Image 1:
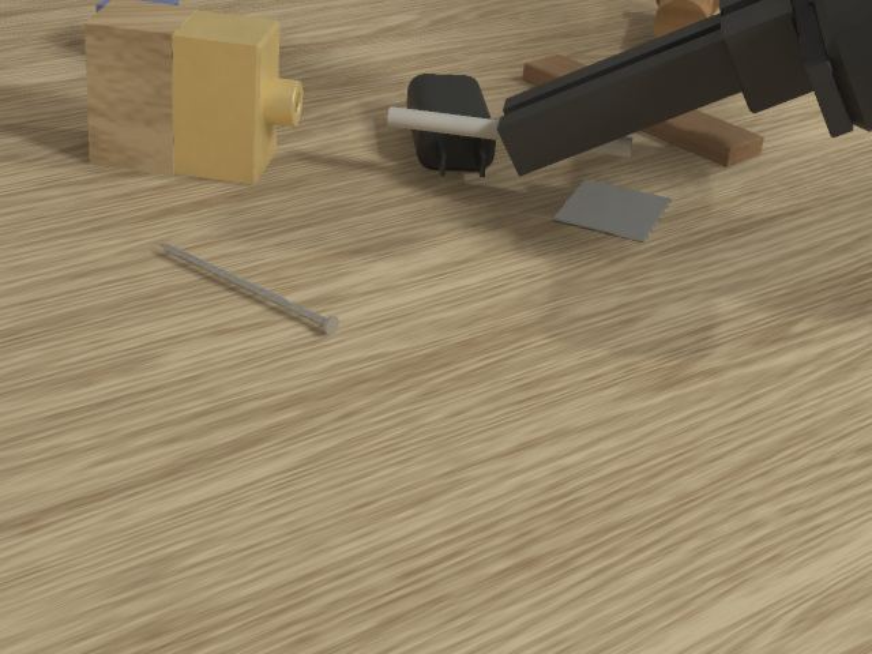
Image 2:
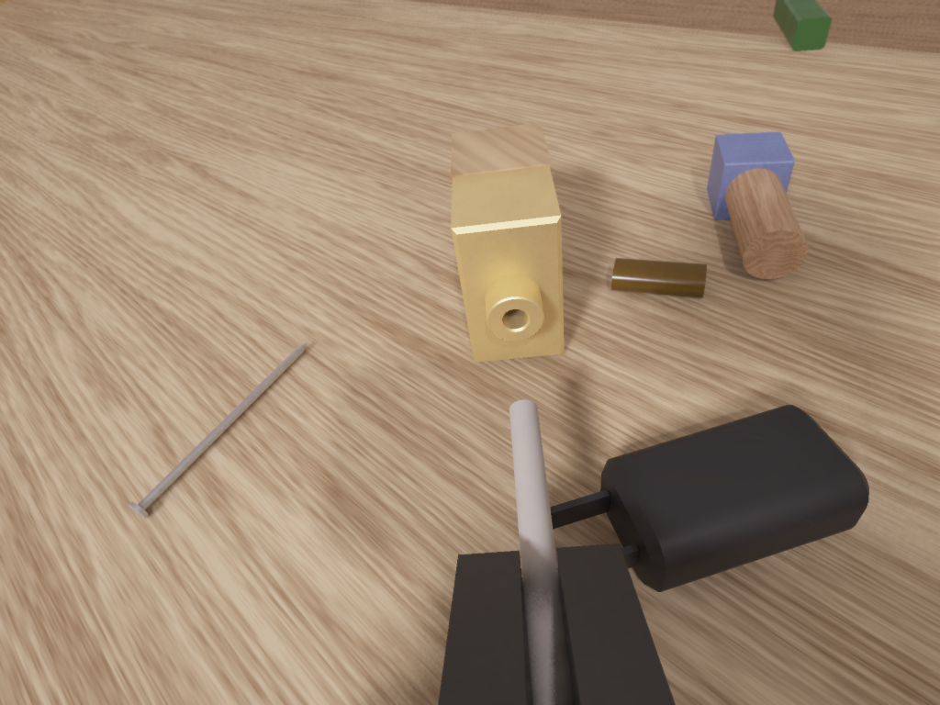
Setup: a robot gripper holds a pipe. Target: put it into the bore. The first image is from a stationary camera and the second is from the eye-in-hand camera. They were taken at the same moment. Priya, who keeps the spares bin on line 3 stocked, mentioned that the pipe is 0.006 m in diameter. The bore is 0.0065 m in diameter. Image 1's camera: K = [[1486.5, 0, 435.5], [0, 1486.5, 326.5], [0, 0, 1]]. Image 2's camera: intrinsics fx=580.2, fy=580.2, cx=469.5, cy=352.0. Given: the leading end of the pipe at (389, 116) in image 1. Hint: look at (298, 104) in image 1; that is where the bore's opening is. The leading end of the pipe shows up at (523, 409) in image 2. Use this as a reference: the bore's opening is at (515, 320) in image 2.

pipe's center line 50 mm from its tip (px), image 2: (548, 662)
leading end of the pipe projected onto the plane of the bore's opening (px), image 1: (297, 104)
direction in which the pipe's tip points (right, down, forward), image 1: [-0.99, -0.14, 0.09]
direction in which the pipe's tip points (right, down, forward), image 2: [-0.01, -0.69, 0.73]

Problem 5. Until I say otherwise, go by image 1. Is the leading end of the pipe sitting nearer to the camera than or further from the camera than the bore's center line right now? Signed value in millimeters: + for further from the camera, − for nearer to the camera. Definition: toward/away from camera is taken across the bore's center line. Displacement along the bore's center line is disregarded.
0
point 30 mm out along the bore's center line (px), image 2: (524, 412)
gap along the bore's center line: 29 mm

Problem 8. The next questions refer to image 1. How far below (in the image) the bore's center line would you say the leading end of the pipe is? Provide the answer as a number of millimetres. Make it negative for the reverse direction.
0
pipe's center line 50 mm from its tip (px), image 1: (548, 136)
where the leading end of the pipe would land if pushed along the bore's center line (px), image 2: (514, 320)
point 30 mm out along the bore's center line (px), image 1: (392, 116)
